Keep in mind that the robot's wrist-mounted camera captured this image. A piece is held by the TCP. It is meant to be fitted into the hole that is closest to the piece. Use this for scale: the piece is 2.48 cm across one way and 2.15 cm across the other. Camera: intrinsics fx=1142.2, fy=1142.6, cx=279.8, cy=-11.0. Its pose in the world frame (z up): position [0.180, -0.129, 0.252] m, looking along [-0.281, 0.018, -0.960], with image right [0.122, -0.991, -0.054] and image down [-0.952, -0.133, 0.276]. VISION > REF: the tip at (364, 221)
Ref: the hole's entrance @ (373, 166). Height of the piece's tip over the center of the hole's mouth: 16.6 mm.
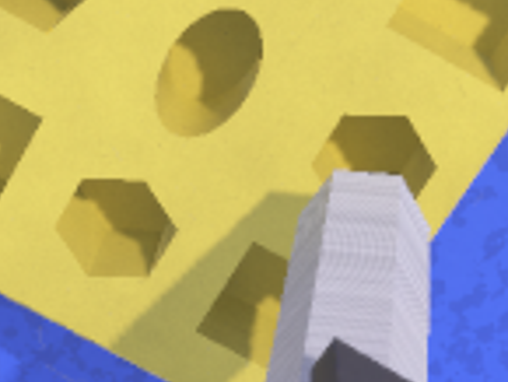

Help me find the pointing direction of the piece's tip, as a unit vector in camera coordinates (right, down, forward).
[0.13, -0.38, 0.91]
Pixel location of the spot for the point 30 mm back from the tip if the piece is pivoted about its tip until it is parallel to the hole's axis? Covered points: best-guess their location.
(367, 307)
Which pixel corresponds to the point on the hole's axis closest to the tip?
(376, 203)
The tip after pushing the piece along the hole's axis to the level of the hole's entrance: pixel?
(362, 182)
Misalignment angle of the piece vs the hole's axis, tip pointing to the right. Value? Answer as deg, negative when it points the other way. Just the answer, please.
5
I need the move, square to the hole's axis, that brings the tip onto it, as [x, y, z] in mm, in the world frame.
[4.0, -1.7, 0.0]
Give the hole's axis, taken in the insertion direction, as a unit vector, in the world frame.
[0.00, 0.00, -1.00]
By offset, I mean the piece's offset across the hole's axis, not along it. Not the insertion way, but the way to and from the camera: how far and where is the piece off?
4 mm too far from the camera
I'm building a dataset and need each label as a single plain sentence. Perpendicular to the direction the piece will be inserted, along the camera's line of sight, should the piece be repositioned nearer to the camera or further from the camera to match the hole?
It should be repositioned nearer to the camera.
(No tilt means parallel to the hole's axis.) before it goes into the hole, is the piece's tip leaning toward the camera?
yes
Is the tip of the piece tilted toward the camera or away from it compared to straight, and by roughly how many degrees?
Toward the camera, 6°
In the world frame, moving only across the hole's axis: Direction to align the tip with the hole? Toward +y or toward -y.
-y
